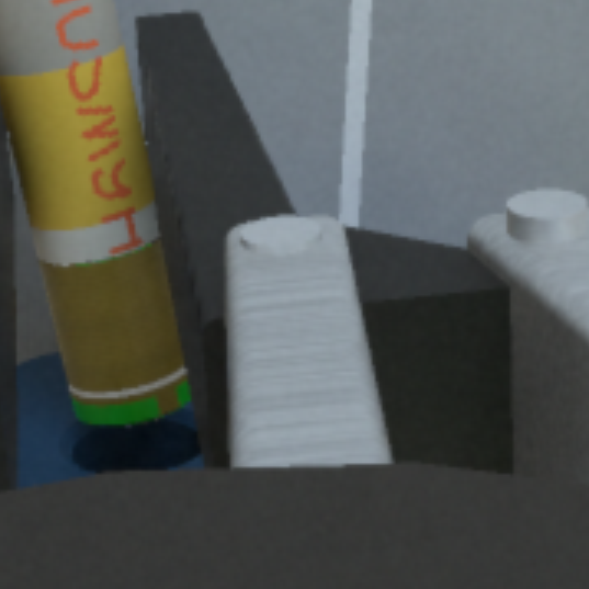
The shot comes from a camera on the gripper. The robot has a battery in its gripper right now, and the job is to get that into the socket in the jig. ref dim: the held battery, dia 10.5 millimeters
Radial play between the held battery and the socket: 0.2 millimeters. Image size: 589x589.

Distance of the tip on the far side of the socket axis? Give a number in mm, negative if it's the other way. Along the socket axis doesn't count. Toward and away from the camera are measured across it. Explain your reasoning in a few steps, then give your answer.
Tip at (137, 403), socket at (136, 438)
Gap along the axis ≈ 2.1 mm
Pushed straight in, it lands at (140, 426)
Its miss has a component of 12.1 px further from the camera
Scale that way ≈ 5.44 px/mm
Offset = 12.1 / 5.44 = 2.2 mm
Answer: 2.2

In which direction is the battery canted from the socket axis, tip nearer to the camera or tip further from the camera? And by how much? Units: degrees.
Nearer, 5°

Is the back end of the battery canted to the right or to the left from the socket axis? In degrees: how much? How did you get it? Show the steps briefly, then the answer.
Tip at (137, 403)
30 mm back along its center line: (57, 54)
If it were straight, that would be at (104, 55)
The difference has a component of 47.2 px to the left
At about 12.84 px/mm, that's 47.2 / 12.84 = 3.7 mm
Its back end leans asin(3.7 / 30) = 7° that way, so its tip points to the right
Answer: Left, 7°
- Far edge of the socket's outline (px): (133, 409)
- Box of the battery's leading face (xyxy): [79, 378, 197, 428]
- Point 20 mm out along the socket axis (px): (114, 212)
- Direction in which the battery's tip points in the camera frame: [0.20, 0.93, 0.31]
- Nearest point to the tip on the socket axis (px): (134, 415)
